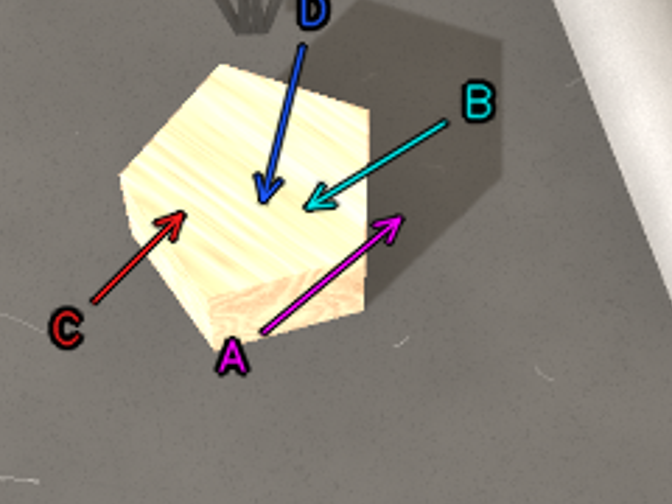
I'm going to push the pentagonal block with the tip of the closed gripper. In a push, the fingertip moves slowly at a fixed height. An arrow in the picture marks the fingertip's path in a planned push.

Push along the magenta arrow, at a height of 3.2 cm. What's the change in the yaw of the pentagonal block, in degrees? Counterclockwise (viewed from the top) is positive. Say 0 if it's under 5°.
20
